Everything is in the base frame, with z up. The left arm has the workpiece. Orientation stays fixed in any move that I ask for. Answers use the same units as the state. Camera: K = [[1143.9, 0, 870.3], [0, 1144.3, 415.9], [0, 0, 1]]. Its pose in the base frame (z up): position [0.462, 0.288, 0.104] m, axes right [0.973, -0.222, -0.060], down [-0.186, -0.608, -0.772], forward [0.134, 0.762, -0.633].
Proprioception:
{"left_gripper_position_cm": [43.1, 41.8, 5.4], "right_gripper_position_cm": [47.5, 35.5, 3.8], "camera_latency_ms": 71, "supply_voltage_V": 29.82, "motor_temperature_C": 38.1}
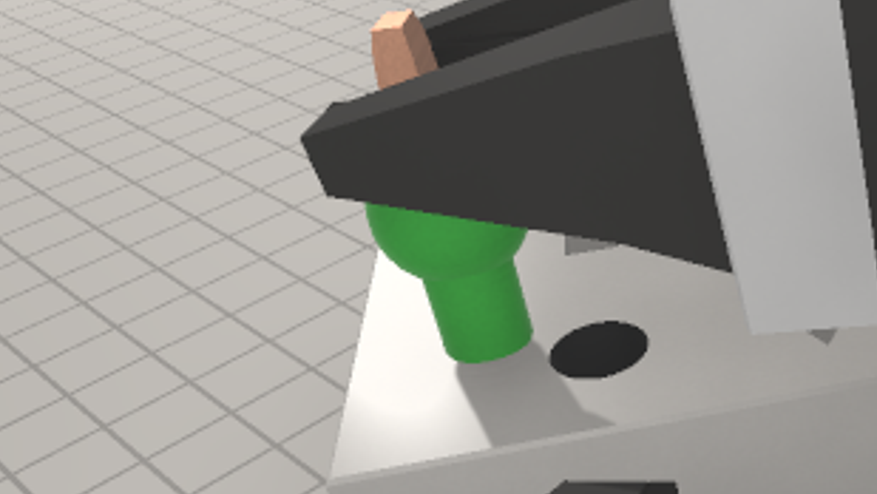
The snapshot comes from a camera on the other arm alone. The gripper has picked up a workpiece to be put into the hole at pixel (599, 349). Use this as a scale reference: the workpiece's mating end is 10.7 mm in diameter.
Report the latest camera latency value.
71 ms

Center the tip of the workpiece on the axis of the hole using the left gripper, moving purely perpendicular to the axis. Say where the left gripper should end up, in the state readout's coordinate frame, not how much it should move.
[44.4, 41.4, 5.4]
